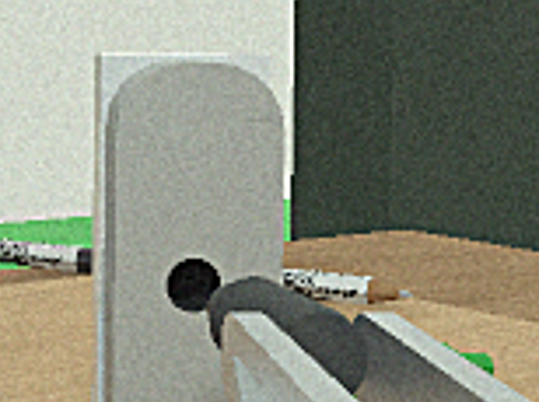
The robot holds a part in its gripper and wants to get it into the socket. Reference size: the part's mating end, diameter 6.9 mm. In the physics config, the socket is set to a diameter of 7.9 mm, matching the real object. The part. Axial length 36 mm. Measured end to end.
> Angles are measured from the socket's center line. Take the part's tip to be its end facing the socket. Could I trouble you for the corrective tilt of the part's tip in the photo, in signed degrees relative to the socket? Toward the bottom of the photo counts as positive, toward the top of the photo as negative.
-3°
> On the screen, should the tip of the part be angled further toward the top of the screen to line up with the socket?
Yes
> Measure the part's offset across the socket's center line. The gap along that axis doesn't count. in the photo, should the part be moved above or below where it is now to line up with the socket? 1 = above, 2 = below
2
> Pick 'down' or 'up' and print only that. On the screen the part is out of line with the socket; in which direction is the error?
up
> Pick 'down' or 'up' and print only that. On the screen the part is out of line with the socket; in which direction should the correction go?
down
